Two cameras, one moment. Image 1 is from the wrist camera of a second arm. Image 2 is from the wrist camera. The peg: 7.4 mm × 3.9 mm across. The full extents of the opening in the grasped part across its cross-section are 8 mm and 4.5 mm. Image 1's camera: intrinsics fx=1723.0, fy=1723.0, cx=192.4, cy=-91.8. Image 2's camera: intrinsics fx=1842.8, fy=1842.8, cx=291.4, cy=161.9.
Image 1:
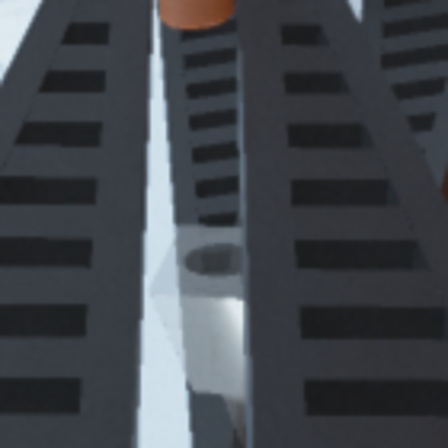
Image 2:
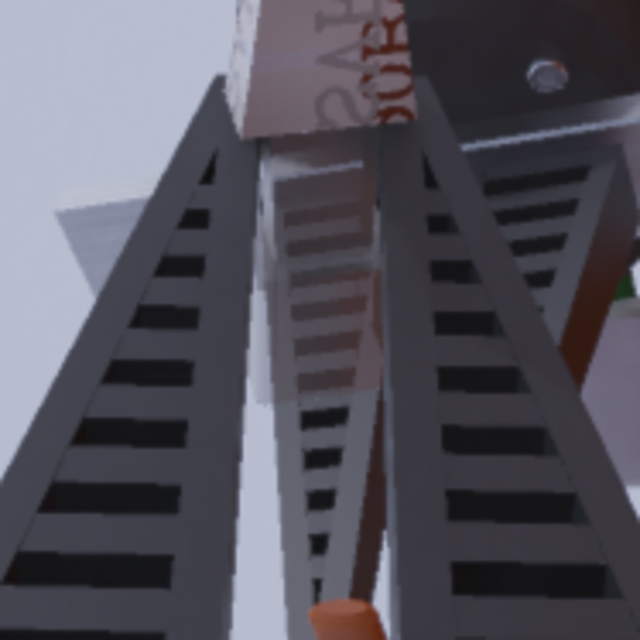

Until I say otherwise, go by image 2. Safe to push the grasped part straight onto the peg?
No. Swing the grasped part's rear end 15° left and 9° away from the camera, pivoting on its leading end. Roll it 31° clockwise, as seen from its rear end. Shift the grasped part 5 mm left and 8 mm toward the camera. Then push it straight on.
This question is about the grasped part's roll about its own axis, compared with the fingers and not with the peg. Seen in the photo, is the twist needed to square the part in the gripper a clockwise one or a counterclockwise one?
It's a clockwise twist.
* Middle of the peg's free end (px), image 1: (196, 22)
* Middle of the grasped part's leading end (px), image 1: (219, 259)
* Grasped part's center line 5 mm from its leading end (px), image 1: (234, 295)
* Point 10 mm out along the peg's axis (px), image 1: (197, 105)
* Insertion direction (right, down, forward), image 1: [-0.01, -0.87, -0.49]
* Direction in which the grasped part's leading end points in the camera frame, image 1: [-0.30, -0.81, -0.50]
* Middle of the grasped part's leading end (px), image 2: (315, 365)
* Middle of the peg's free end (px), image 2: (340, 607)
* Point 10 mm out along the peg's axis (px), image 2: (312, 530)
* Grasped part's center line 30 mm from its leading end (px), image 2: (320, 98)
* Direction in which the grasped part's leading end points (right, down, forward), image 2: [-0.01, 0.82, 0.57]
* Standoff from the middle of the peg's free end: 22 mm
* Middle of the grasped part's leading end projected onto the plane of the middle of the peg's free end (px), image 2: (375, 539)
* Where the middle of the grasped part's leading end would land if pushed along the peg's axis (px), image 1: (219, 75)
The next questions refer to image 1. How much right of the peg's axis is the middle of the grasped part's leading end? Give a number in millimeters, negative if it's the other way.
2
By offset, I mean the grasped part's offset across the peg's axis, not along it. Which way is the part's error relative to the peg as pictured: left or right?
Right
